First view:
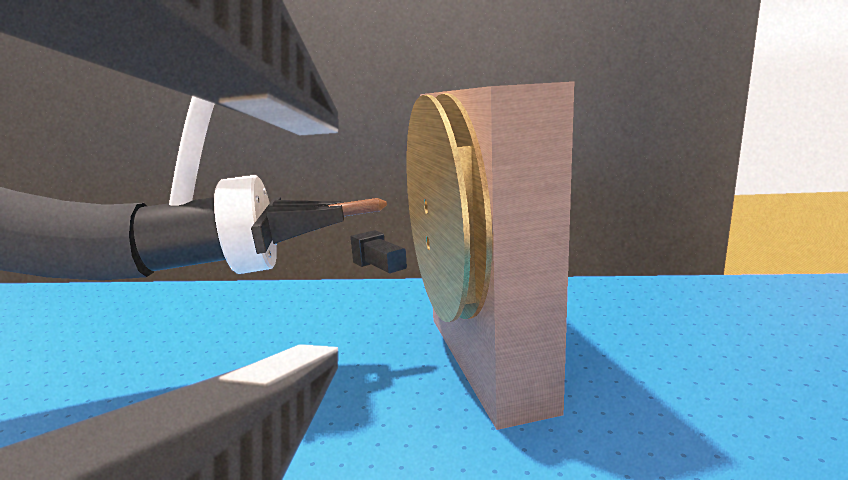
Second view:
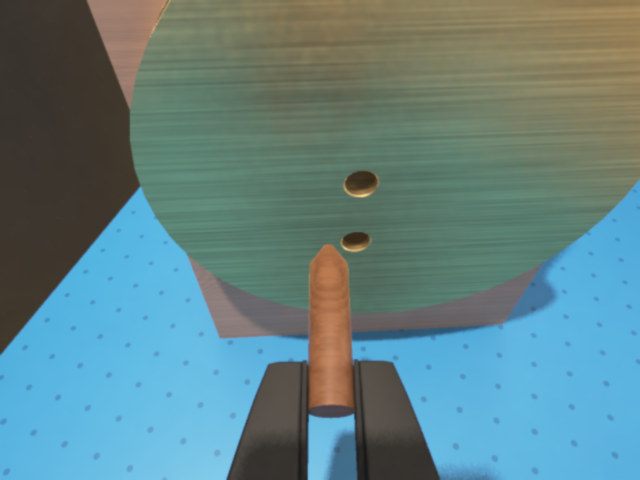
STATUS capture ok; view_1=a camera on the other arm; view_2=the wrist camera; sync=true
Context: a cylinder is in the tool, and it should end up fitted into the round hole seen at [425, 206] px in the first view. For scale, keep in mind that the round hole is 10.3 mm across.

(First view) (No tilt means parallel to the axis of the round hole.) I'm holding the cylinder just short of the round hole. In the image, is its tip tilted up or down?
Up

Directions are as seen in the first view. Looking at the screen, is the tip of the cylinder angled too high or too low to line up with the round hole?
Too high

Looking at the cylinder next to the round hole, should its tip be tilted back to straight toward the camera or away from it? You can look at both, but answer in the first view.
Its tip should be tilted back away from the camera.

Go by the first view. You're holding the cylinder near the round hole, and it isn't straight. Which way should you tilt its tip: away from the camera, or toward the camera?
away

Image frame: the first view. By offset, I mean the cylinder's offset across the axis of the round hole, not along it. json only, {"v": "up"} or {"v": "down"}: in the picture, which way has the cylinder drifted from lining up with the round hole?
{"v": "up"}

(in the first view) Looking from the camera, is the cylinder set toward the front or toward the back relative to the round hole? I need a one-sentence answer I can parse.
It is set toward the back.

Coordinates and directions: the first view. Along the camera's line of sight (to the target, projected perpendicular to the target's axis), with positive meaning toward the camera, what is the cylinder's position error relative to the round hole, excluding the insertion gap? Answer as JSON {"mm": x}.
{"mm": -11}
